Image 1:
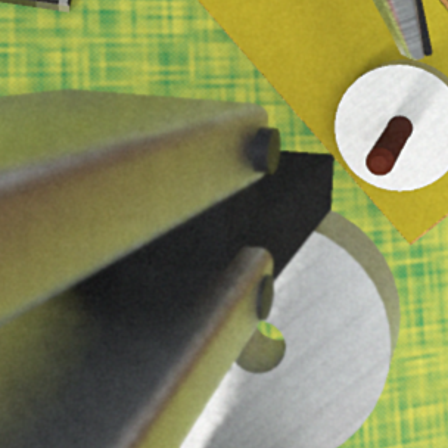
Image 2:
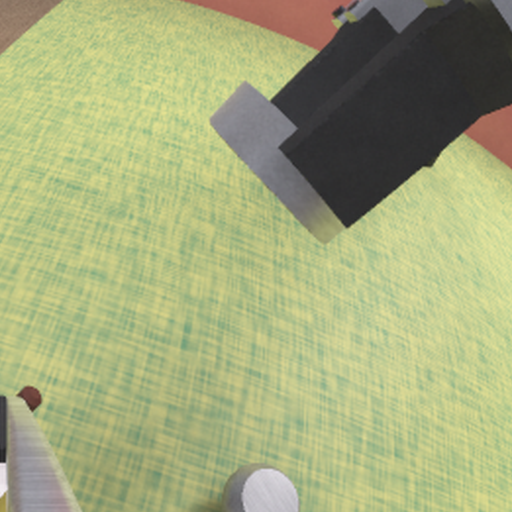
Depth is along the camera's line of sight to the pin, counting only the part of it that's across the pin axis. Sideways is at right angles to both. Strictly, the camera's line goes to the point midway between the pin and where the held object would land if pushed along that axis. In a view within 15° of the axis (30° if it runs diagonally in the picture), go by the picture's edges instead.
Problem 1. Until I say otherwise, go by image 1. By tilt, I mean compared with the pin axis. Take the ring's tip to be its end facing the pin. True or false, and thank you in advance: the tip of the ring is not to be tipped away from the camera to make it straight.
True
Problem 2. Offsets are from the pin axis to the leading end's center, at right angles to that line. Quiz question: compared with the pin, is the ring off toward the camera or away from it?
Away from it
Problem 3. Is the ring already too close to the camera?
No
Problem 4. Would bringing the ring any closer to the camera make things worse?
No
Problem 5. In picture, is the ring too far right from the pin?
No
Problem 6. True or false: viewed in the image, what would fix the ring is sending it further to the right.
True
